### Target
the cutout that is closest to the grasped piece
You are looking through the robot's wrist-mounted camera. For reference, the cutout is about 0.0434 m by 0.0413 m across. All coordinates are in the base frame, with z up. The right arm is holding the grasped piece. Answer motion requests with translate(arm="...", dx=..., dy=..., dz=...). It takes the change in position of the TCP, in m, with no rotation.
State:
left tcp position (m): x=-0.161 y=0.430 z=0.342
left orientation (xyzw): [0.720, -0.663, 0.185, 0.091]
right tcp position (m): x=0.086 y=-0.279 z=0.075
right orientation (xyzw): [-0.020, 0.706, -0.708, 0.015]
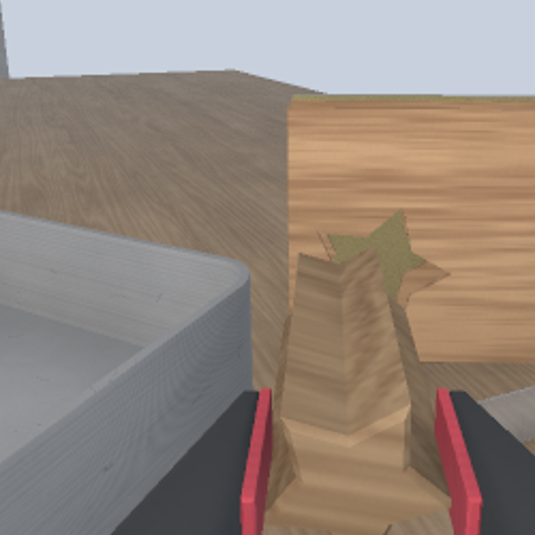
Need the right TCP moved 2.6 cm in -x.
translate(arm="right", dx=-0.026, dy=0.000, dz=0.000)
